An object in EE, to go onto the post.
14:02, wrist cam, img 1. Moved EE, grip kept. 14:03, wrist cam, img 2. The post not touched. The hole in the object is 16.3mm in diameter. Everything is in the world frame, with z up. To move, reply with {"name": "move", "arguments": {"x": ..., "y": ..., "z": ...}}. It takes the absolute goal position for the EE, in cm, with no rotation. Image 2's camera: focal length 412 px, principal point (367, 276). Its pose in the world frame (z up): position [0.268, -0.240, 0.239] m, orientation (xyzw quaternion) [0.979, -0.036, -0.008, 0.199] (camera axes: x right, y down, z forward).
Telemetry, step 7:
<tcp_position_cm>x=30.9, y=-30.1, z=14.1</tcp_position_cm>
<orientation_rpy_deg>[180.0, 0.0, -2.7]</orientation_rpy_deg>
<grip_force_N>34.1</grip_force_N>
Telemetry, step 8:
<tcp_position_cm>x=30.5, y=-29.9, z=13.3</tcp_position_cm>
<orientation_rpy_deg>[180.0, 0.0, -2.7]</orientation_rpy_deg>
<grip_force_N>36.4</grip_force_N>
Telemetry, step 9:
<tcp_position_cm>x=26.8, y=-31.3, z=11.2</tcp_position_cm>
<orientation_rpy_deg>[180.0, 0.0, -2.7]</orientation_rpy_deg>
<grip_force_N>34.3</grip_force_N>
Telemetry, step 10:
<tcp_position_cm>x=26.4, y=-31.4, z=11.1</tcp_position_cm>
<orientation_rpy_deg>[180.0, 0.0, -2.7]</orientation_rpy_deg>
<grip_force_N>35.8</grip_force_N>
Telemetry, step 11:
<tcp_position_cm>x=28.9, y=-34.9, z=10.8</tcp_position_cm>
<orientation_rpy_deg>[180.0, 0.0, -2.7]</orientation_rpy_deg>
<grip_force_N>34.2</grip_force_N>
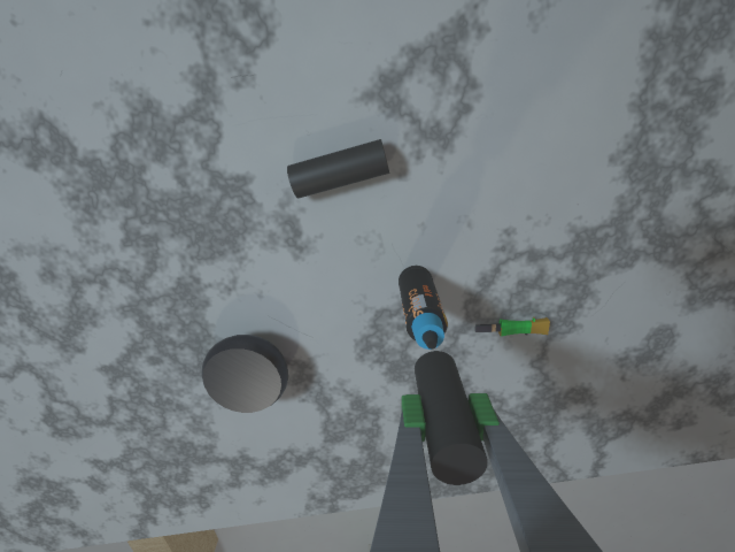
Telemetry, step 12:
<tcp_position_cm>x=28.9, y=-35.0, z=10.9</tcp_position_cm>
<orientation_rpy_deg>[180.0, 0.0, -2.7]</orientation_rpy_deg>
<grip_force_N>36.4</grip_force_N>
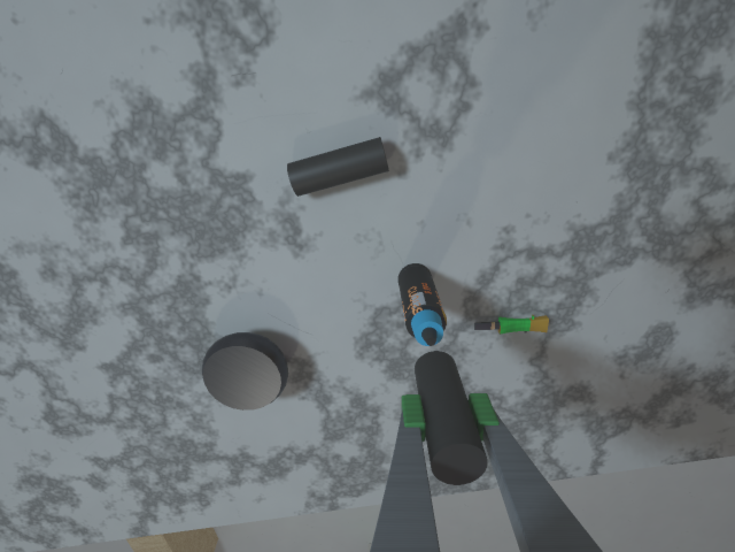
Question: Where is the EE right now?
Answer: x=28.9, y=-35.0, z=10.9

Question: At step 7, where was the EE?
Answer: x=30.9, y=-30.1, z=14.1

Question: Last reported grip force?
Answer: 36.4 N
